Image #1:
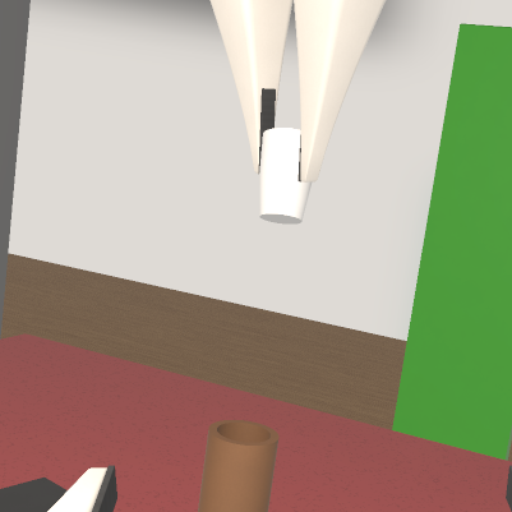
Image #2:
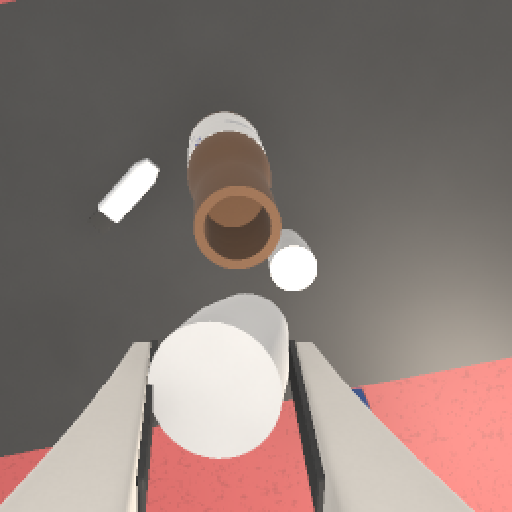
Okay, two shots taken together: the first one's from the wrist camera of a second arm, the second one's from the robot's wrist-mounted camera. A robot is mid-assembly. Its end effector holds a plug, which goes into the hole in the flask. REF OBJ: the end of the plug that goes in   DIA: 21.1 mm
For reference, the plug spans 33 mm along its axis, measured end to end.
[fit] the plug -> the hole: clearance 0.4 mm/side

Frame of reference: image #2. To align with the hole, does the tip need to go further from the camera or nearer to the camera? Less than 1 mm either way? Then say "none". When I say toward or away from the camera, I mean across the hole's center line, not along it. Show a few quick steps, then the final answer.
Image #2: tip at (247, 333), hole at (237, 227)
Image #1: tip at (280, 219), hole at (243, 432)
Let g be the gap along the axis, d the offset away from image #2's camera, and s the offset to the right in image #2
s ≈ -1.5 mm
In image #2 it looks 21.7 mm out along the axis: 0.32 g + 0.95 d + 0.01 s = 21.7
In image #1 it looks 83.0 mm out along the axis: 0.94 g - 0.25 d - 0.23 s = 83.0
Solving: g = 86.3 mm, d = -6.2 mm
Answer: further
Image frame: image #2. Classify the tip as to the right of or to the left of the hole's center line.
left
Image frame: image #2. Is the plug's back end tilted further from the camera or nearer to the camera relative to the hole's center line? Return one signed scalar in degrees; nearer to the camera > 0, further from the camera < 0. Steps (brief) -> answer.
Tip at (247, 333)
30 mm back along its center line: (217, 383)
If it were straight, that would be at (259, 415)
The difference has a component of 33.8 px nearer to the camera
At about 5.42 px/mm, that's 33.8 / 5.42 = 6.2 mm
Its back end leans asin(6.2 / 30) = 12° that way, so its tip points further from the camera
Answer: 12
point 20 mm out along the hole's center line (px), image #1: (250, 384)
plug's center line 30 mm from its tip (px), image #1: (289, 145)
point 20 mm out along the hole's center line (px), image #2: (240, 249)
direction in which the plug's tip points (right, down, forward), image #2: [0.23, -0.06, 0.97]
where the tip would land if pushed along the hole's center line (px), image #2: (230, 211)
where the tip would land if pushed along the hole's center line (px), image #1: (251, 428)
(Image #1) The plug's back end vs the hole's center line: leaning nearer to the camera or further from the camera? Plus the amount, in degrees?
further, 17°
